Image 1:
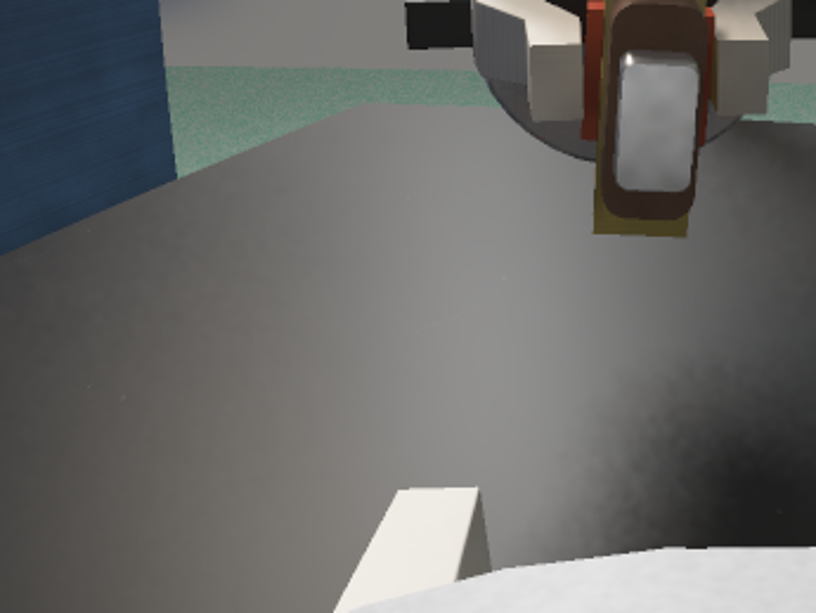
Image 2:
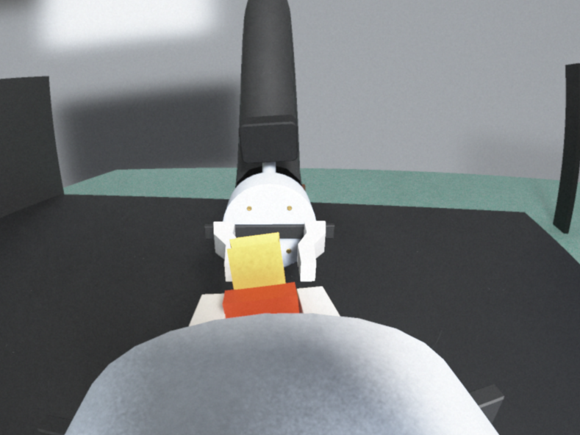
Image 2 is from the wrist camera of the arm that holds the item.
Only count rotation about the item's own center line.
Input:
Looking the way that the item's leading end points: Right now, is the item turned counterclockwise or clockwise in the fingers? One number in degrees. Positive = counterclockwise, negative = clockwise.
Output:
4.4
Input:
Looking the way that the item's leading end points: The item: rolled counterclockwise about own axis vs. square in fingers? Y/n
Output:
yes
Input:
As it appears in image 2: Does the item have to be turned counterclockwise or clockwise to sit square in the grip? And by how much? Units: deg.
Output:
clockwise, 4.4°
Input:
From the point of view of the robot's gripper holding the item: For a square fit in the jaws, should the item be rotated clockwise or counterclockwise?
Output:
clockwise
